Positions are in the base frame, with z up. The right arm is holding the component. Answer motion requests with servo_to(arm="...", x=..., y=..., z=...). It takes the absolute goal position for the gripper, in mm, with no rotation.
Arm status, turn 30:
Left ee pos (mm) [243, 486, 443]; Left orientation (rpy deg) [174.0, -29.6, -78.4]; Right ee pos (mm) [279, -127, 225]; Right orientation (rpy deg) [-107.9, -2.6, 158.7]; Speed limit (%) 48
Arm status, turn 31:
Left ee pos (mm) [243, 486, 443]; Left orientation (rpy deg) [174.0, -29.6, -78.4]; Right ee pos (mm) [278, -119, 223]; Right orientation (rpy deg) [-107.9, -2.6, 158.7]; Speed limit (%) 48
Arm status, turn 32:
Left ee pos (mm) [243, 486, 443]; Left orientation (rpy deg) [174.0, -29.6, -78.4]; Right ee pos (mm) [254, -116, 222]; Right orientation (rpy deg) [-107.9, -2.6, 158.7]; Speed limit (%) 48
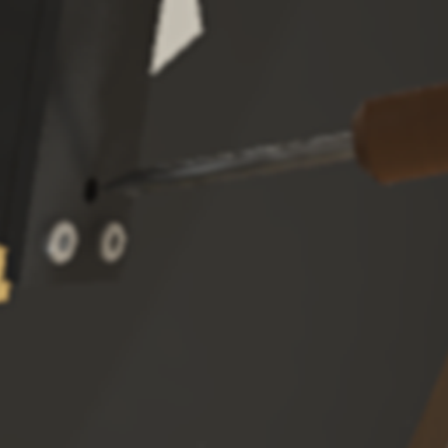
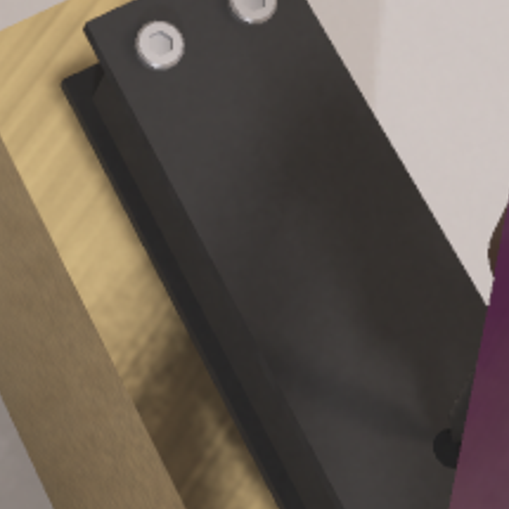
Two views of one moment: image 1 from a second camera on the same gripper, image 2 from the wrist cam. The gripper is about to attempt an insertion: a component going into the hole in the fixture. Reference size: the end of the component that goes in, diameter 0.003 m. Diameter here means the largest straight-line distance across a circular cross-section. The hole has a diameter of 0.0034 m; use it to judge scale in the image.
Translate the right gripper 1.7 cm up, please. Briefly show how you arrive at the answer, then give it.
Now at [254, -116, 222]
Move by [0, 0, 17]
x: 254 + 0 = 254
y: -116 + 0 = -116
z: 222 + 17 = 239
Answer: servo_to(arm="right", x=254, y=-116, z=239)
